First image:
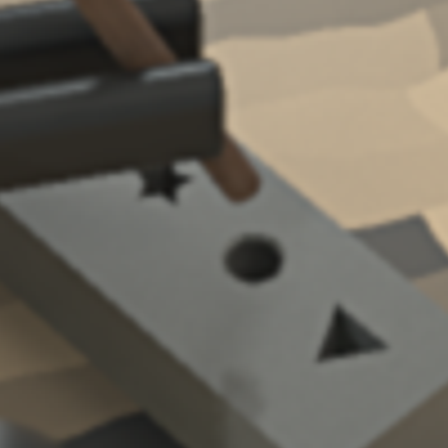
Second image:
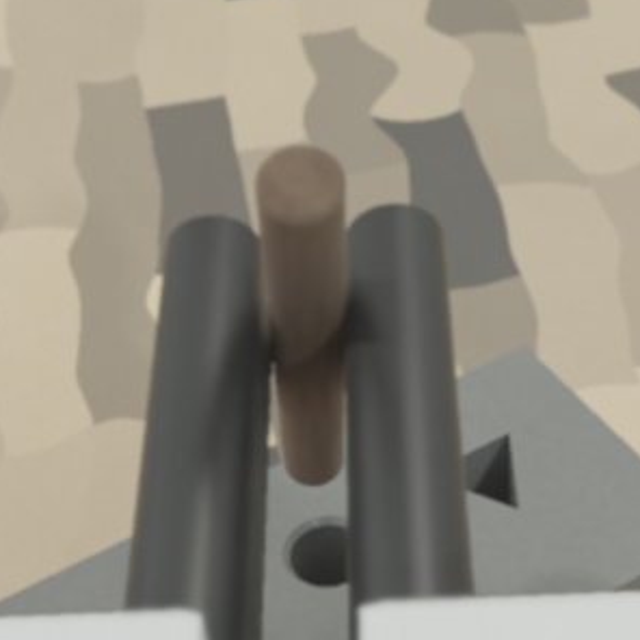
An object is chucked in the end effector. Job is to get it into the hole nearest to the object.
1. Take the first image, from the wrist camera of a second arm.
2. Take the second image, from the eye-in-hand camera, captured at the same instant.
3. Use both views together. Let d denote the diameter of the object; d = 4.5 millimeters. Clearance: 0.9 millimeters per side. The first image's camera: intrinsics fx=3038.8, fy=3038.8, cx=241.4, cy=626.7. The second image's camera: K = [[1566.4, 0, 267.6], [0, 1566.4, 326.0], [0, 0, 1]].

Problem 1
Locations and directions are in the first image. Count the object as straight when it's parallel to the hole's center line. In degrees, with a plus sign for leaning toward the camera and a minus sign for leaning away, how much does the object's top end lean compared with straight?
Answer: +9°

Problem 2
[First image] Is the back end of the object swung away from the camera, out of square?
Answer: No

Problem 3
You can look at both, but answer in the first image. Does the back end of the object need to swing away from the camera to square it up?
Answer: Yes

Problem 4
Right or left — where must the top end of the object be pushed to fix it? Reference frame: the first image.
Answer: It must be pushed to the right.

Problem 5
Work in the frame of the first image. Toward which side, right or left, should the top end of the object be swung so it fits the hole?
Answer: right

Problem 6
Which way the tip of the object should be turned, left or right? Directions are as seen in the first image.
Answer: It should be turned to the left.

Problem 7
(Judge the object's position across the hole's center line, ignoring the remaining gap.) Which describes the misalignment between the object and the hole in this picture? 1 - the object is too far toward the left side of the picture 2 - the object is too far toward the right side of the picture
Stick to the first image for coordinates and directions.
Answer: 1
